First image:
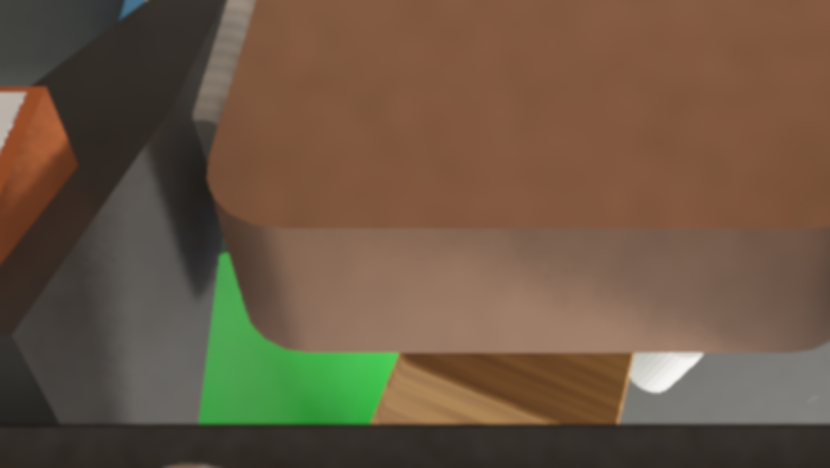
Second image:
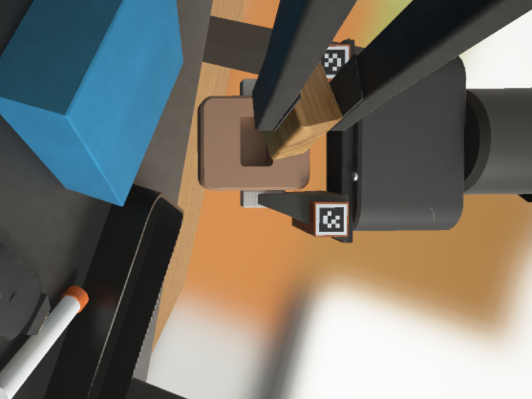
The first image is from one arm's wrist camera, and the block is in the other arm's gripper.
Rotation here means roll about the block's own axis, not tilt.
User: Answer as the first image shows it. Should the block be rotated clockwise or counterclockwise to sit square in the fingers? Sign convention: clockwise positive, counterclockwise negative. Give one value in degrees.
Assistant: -13.4
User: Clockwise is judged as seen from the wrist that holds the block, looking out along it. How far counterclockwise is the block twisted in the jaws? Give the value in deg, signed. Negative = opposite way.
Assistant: 13.4
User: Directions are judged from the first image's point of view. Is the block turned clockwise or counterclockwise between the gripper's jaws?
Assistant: Clockwise
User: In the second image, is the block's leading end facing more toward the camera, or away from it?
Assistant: Away
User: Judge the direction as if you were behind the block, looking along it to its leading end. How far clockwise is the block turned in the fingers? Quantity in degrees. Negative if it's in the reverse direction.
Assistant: -13.4
